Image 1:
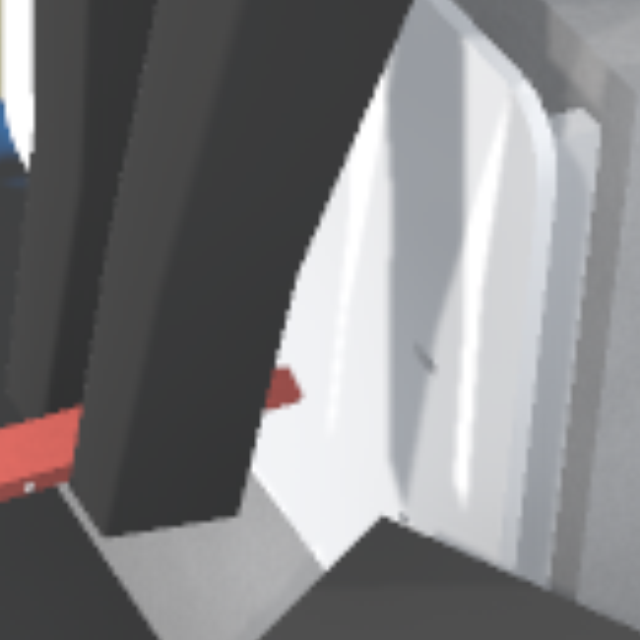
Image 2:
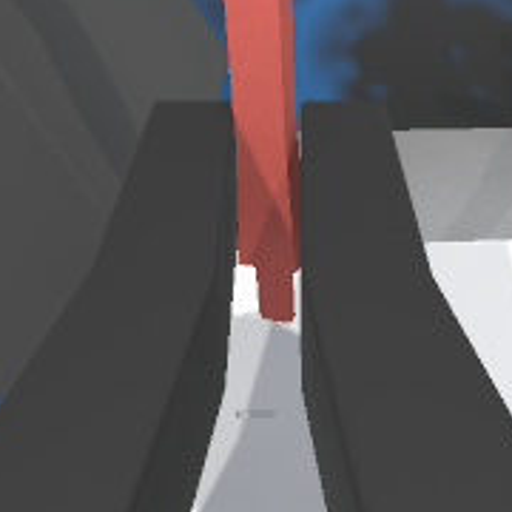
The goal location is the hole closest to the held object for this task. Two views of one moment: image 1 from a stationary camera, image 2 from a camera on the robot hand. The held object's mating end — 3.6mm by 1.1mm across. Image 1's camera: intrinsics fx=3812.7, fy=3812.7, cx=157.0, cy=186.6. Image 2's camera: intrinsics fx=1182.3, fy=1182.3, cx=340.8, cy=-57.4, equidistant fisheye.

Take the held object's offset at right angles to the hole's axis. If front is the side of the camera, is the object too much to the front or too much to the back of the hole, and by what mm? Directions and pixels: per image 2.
Too much to the back, 0.9 mm.
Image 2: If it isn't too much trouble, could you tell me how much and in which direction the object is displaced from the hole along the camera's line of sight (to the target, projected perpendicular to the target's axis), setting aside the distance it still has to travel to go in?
0.9 mm away from the camera
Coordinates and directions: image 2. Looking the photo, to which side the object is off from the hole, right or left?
Right
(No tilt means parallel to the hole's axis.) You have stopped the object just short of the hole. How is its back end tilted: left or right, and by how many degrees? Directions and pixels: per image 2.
Left, 2°
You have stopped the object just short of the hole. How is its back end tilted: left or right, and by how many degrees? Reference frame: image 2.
Left, 2°
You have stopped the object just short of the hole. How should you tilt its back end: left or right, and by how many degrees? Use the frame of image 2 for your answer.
Right, 2°
